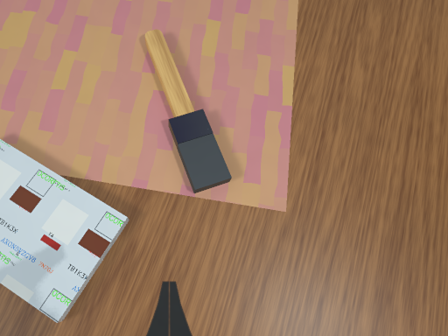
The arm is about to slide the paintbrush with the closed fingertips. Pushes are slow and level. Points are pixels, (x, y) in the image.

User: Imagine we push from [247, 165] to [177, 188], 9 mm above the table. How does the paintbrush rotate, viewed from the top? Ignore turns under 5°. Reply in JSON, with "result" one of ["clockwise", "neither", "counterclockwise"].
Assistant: {"result": "clockwise"}
